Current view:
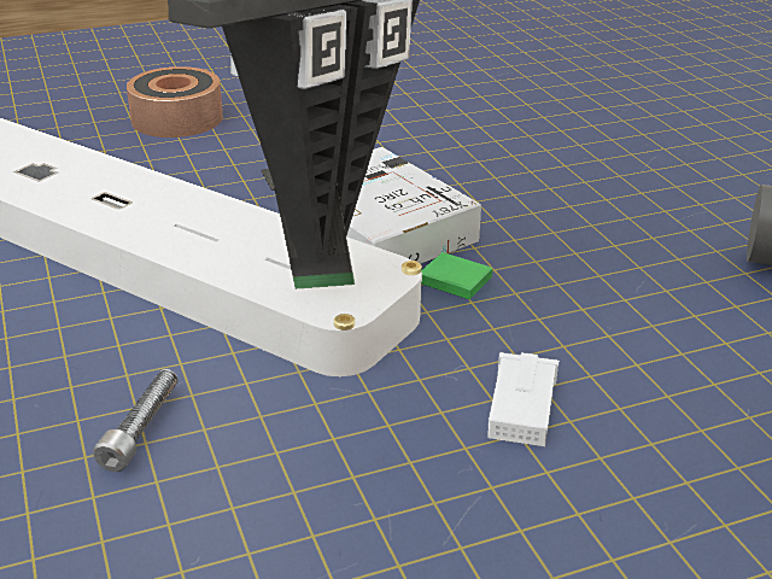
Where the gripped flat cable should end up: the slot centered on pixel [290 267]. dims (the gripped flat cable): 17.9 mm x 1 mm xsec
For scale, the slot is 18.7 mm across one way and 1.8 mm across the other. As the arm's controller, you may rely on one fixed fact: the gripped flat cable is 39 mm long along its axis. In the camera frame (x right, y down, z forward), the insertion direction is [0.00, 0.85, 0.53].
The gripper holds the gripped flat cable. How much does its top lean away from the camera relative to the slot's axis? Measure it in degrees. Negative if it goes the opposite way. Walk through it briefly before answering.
If it were straight, the gripped flat cable would be seen about 58° from end-on
It's seen about 65° from end-on
Its top leans 65 - 58 = 7° further from the camera, so its tip points nearer to the camera
Answer: +7
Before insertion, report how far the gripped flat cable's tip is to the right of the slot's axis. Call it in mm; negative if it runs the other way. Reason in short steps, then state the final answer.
Tip at [324, 286], slot at [290, 267]
Gap along the axis ≈ 1.7 mm
Pushed straight in, it lands at [325, 291]
Its miss has a component of 34.0 px to the right
Scale that way ≈ 3.37 px/mm
Offset = 34.0 / 3.37 = 10.1 mm
Answer: +10.1
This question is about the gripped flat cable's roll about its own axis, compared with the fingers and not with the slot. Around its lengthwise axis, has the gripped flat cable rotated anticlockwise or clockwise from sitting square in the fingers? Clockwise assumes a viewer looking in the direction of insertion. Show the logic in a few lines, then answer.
Across its tip, its midline runs from [295, 288] to [354, 284]
Square in the fingers, that would run from [300, 283] to [350, 289]
So it's rolled about 23° anticlockwise
Answer: Anticlockwise
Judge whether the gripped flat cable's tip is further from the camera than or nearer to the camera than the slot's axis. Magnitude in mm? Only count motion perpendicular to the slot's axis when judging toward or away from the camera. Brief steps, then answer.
Tip at [324, 286], slot at [290, 267]
Gap along the axis ≈ 1.7 mm
Pushed straight in, it lands at [325, 291]
Its miss has a component of 25.5 px nearer to the camera
Scale that way ≈ 1.78 px/mm
Offset = 25.5 / 1.78 = 14.3 mm
Answer: 14.3 mm nearer
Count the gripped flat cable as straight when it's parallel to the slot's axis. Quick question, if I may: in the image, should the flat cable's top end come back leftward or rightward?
It should come back 8° rightward.
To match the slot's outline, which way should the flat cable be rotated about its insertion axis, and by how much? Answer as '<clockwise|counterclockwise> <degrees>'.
clockwise 26
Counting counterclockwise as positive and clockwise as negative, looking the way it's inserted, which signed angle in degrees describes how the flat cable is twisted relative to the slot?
26°
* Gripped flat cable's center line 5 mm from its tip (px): [321, 270]
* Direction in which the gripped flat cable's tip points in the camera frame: [0.15, 0.89, 0.42]
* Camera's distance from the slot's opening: 31.2 cm
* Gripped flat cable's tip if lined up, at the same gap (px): [289, 262]
